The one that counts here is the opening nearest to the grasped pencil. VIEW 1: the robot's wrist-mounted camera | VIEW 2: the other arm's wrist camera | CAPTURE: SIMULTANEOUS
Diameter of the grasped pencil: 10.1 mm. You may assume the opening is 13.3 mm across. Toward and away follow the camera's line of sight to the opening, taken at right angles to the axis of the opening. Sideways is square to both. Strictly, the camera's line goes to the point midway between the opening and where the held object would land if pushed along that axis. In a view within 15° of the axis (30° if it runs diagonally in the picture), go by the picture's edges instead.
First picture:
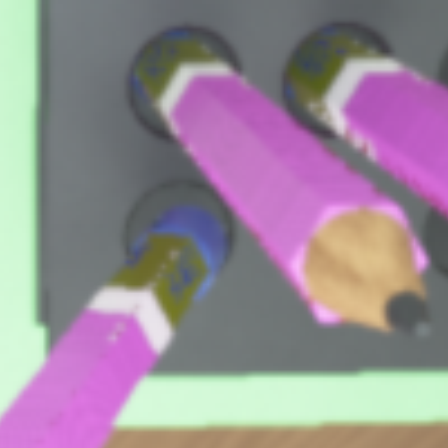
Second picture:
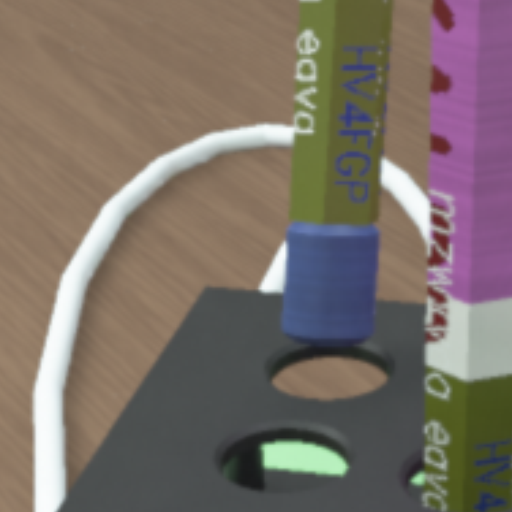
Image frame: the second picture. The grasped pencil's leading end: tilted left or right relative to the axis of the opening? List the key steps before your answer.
Leading end at (327, 340)
30 mm back along its center line: (343, 56)
If it were straight, that would be at (322, 74)
The difference has a component of 22.0 px right
At about 9.84 px/mm, that's 22.0 / 9.84 = 2.2 mm
Its rear end leans asin(2.2 / 30) = 4° that way, so its leading end points left
=> Left
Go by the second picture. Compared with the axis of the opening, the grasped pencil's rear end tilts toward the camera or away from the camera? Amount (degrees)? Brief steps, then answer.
If it were straight, the grasped pencil would be seen about 62° from end-on
It's seen about 80° from end-on
Its rear end leans 80 - 62 = 18° away from the camera, so its leading end points toward the camera
=> 18° away
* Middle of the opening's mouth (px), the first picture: (179, 235)
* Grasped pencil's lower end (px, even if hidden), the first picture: (187, 243)
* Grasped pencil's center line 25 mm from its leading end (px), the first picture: (149, 295)
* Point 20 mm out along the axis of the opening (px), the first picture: (204, 276)
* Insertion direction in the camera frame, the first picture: [0.00, -0.36, 0.93]
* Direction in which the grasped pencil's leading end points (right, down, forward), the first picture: [0.32, -0.35, 0.88]
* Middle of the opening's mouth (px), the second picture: (329, 366)
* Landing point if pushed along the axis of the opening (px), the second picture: (327, 369)
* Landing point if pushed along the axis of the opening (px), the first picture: (183, 236)
